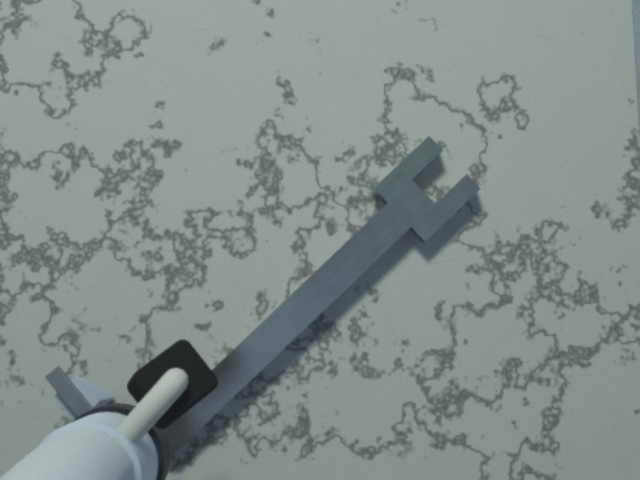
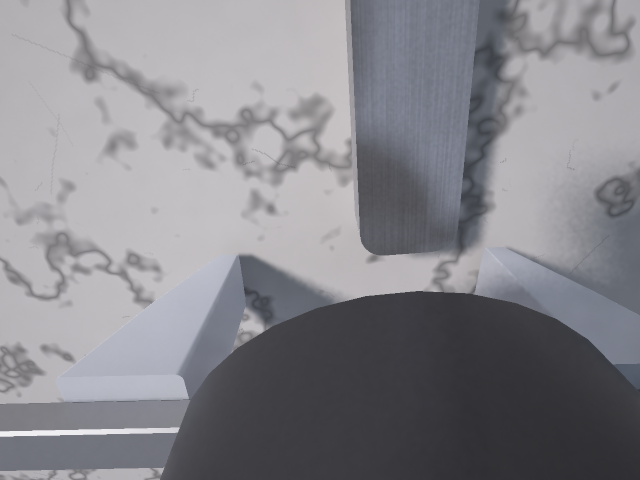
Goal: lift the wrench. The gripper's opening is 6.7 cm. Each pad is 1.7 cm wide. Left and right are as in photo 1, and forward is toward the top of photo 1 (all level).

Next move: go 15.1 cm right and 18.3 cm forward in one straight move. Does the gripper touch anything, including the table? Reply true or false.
true
